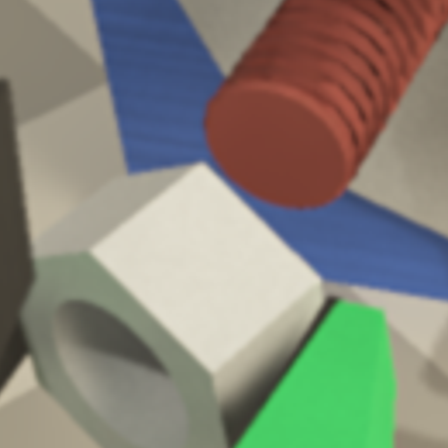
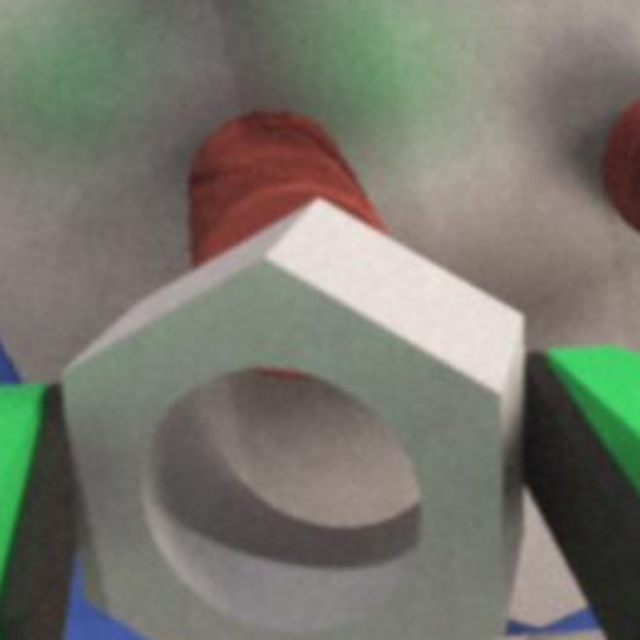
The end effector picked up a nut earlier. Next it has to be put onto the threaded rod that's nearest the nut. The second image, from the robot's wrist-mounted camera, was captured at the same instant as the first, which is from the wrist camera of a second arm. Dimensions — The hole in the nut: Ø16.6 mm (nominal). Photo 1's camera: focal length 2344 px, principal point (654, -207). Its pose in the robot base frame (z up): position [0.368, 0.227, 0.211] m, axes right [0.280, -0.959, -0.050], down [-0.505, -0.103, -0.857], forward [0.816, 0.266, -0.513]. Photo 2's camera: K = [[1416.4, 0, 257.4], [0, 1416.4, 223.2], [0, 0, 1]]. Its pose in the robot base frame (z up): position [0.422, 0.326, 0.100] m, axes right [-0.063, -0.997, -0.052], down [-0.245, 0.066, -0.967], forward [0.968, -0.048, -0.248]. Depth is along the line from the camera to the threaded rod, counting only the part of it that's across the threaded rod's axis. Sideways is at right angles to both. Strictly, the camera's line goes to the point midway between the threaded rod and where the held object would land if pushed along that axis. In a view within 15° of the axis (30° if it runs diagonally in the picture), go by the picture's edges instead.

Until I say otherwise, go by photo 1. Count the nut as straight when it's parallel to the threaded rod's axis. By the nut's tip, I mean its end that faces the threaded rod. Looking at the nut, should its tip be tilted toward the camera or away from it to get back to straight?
away
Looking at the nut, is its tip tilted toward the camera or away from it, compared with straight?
toward
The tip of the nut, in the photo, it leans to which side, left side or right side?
right
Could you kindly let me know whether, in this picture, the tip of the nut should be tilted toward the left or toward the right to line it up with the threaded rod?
The tip should be tilted toward the left.
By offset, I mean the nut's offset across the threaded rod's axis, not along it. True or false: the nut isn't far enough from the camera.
False
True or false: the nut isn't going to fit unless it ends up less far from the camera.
True
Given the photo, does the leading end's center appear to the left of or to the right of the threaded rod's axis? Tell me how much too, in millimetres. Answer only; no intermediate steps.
right, 3.2 mm
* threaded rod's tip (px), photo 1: (275, 149)
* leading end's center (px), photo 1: (228, 286)
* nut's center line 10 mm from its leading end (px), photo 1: (149, 352)
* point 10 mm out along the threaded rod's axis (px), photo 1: (231, 218)
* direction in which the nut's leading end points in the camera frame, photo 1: [0.58, -0.45, 0.68]
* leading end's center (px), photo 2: (329, 413)
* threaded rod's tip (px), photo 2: (297, 284)
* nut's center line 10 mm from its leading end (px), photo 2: (293, 476)
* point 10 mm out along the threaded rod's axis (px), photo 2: (310, 326)
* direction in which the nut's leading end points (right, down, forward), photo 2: [0.26, -0.26, 0.93]
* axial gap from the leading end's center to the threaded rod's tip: 13.7 mm
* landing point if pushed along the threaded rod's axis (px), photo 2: (309, 345)
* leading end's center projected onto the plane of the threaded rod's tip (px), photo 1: (289, 190)
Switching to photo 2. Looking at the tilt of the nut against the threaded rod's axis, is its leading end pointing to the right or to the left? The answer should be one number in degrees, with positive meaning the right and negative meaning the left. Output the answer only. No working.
18
